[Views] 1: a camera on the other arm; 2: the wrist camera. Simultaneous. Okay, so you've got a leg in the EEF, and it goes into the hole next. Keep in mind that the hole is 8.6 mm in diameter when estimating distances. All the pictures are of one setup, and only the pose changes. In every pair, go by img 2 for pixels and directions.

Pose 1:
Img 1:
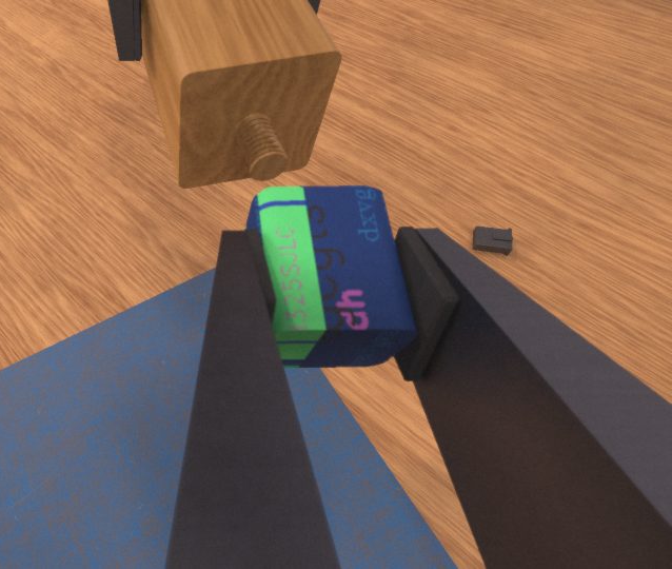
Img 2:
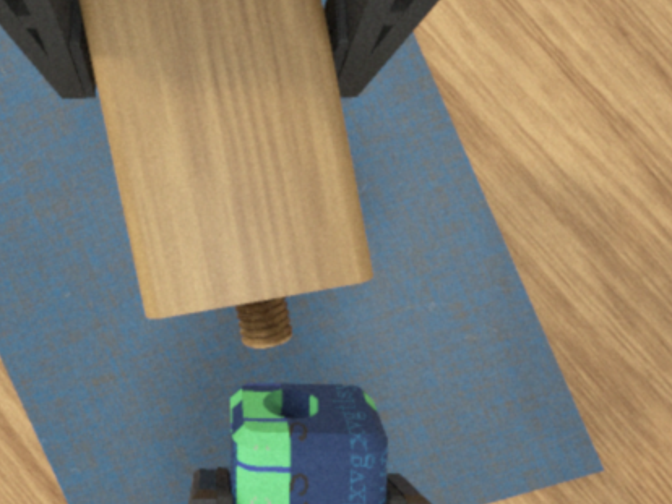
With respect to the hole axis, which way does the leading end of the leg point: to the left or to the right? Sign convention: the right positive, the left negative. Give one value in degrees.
12
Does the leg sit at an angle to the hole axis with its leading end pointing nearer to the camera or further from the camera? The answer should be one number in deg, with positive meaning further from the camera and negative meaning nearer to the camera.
-3

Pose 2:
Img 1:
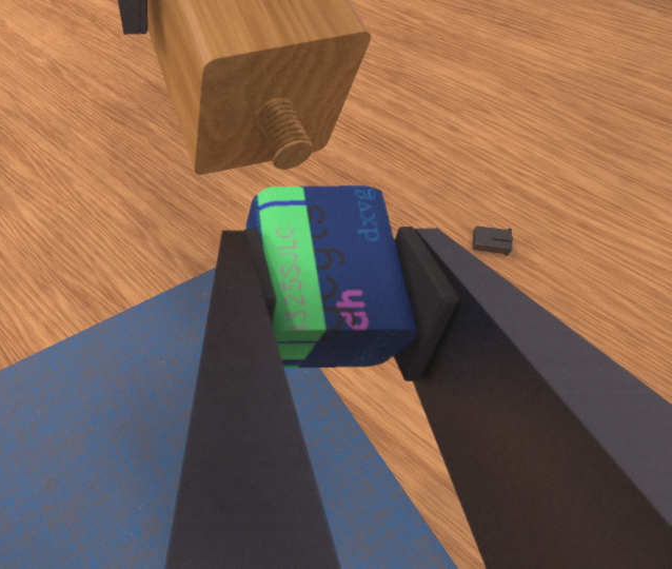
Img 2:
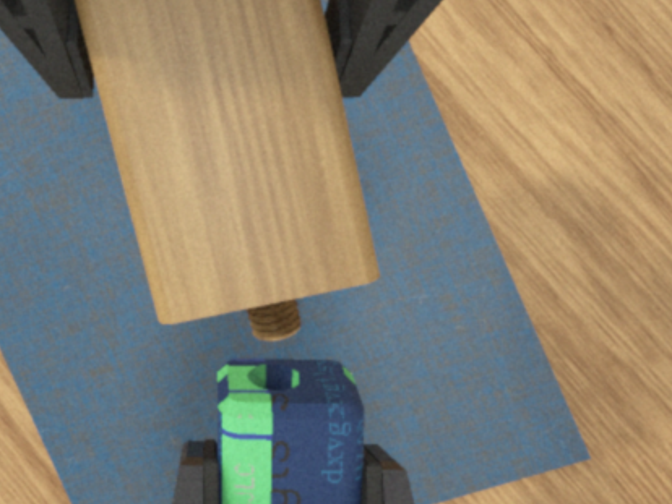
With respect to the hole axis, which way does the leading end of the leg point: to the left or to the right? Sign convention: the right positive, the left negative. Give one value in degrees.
13
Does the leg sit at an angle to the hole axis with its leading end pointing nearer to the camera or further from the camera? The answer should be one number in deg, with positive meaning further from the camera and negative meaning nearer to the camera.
2
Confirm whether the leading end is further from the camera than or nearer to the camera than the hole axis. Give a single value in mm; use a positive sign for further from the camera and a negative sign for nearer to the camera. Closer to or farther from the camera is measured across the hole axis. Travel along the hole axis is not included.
-4

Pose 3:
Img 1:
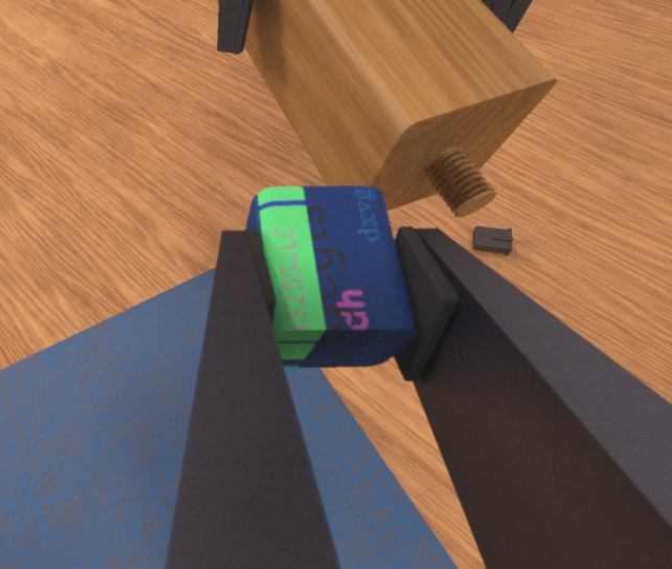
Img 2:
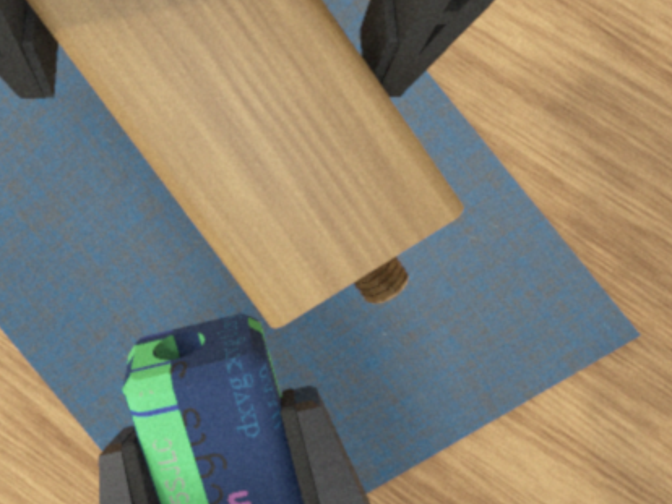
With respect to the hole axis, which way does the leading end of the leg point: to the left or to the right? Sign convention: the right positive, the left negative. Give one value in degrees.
20
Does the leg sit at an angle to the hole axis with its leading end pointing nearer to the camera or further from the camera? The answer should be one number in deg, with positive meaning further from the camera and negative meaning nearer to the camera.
1
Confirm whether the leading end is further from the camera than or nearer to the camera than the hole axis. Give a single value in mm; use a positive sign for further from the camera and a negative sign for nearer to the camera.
-1

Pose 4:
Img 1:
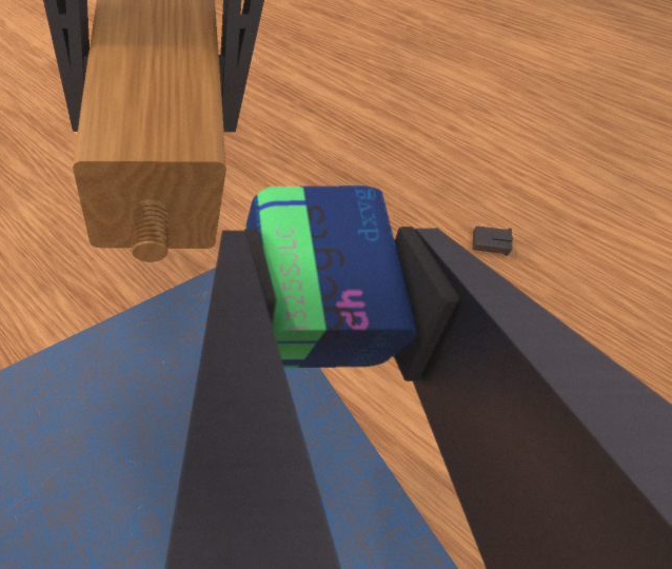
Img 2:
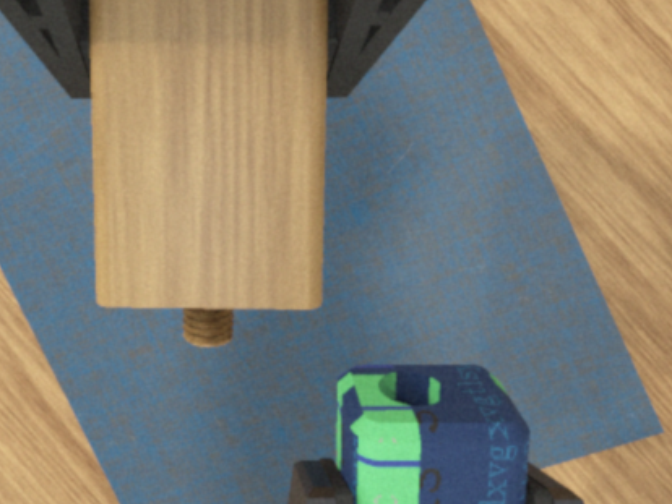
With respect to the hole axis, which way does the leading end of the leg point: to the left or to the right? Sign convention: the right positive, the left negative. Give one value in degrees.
-1
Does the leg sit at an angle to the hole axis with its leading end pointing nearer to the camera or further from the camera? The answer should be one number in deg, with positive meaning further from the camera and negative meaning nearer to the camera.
-3
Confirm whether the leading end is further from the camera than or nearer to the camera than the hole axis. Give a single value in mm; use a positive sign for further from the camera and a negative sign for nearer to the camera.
11
